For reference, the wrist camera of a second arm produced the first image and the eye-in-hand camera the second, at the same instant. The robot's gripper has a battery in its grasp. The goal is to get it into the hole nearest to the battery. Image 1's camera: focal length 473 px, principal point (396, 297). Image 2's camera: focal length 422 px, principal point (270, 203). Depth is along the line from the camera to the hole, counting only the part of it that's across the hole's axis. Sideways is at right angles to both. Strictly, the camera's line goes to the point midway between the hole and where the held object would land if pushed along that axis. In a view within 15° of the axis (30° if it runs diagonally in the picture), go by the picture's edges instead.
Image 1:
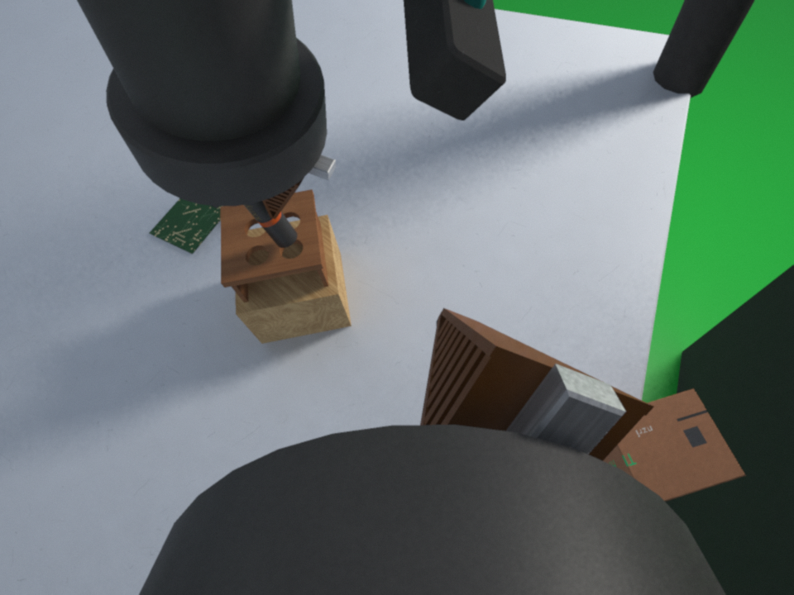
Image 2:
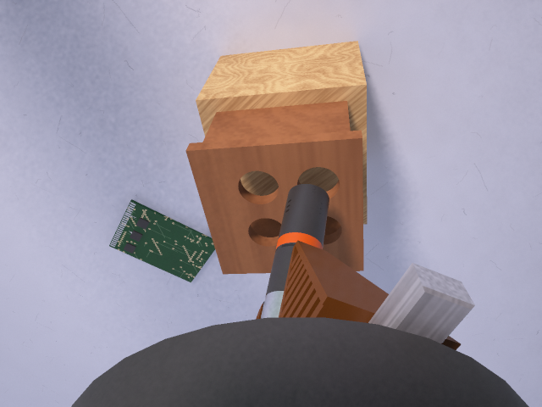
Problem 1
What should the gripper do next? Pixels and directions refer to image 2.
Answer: Swing the battery's tail end 6° right and 13° towards the camera, pivoting on its tip. Move the battery 3 mm right and 1 mm towards the camera. Then guide it straight in.
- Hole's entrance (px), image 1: (291, 248)
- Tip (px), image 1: (287, 239)
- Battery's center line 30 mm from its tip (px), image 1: (261, 206)
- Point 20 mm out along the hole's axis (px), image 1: (281, 229)
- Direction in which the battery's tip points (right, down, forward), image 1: [0.30, 0.52, 0.80]
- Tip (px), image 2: (308, 197)
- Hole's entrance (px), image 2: (318, 184)
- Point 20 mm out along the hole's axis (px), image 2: (317, 221)
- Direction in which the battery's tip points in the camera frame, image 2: [0.19, -0.77, 0.61]
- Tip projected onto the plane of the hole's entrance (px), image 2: (309, 186)
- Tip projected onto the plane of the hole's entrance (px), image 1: (290, 244)
